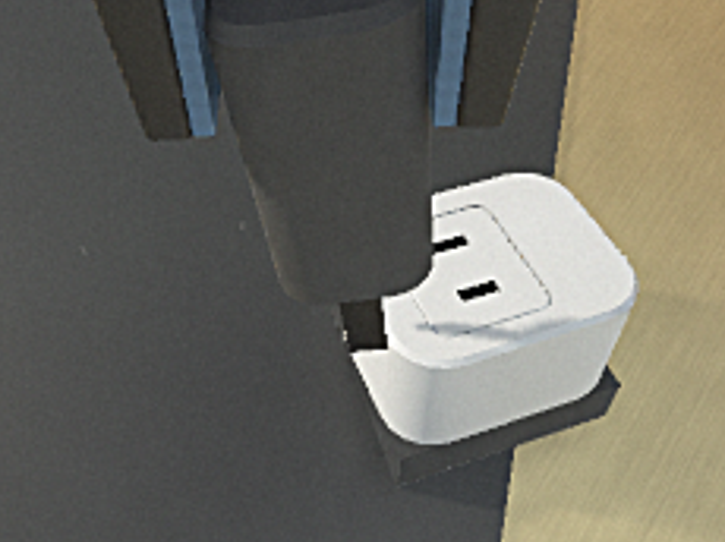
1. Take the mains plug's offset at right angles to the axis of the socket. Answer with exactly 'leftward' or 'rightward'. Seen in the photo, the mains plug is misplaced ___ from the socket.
leftward
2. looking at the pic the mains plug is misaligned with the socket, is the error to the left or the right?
to the left
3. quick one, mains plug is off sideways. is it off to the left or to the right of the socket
to the left
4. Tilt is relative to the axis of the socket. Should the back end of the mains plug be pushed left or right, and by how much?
Right, 5.9°
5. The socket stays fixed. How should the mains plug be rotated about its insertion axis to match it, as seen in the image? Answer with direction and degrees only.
counterclockwise 18.6 degrees
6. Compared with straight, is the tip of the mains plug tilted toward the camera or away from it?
The tip is tilted 3.0° away from the camera.
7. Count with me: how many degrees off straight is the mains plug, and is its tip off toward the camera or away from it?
3.0 degrees, away from the camera.
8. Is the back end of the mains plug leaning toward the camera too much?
Yes
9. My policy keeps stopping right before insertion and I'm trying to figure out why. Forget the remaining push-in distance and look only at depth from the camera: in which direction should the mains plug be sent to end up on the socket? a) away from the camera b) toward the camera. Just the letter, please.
a
